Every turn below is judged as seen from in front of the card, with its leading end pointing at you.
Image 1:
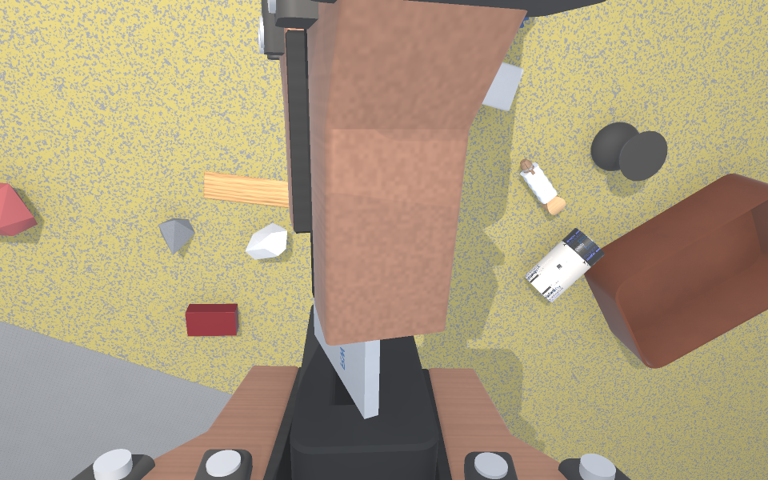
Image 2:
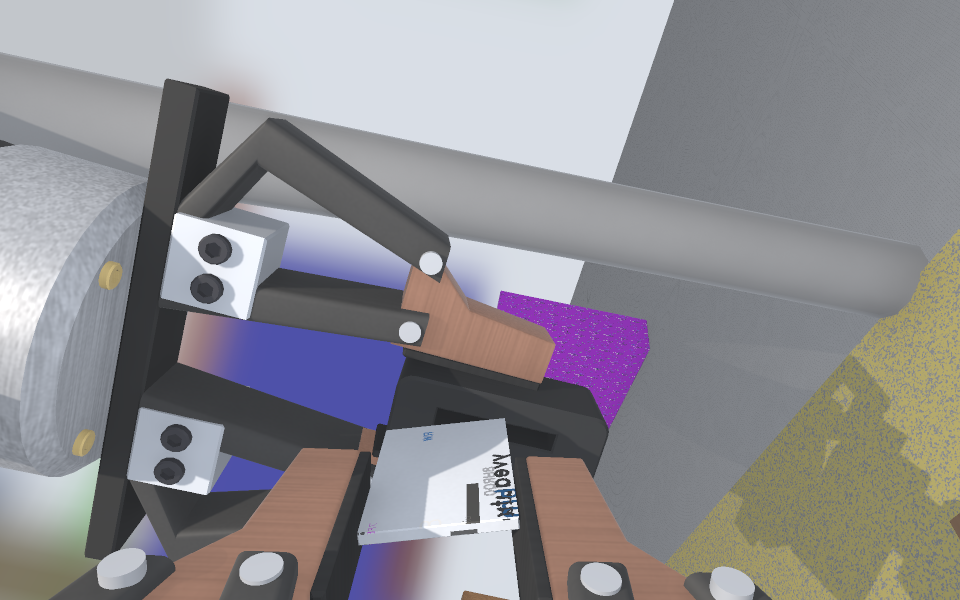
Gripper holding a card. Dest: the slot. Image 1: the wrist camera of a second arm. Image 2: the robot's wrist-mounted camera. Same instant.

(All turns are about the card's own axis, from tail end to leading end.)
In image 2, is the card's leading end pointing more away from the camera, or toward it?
away
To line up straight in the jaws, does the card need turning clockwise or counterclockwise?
counterclockwise
